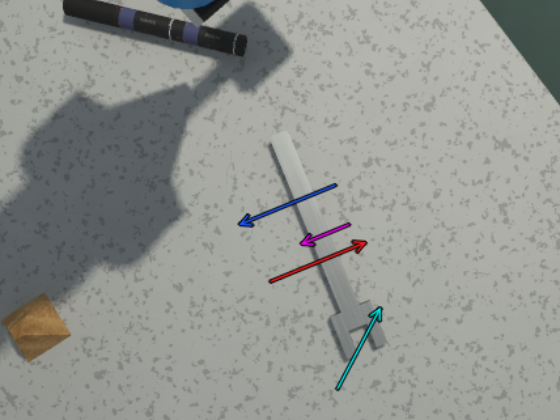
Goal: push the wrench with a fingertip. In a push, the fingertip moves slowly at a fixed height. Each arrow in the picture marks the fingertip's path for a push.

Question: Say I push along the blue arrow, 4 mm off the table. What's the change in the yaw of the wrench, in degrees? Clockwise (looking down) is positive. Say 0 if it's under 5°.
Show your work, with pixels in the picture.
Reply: The push goes from (335, 185) to (240, 224).
In the picture, it goes mostly left.
The center of mass is at (326, 251).
The push's line passes above the center of mass.
Pushing left, above the center of mass, turns it counterclockwise.
Answer: -38
